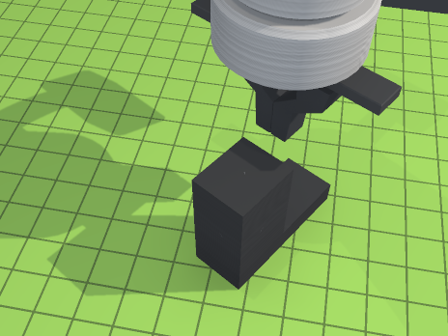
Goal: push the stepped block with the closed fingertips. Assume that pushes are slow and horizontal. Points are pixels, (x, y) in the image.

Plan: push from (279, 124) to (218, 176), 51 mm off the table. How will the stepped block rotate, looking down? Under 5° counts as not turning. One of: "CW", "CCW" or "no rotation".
CCW
